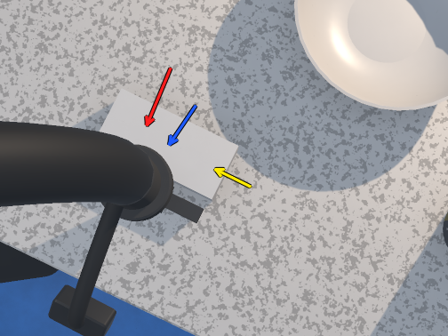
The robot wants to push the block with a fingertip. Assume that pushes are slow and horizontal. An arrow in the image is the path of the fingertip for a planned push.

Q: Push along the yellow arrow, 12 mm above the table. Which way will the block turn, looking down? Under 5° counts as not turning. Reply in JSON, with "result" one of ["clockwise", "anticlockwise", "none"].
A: {"result": "none"}
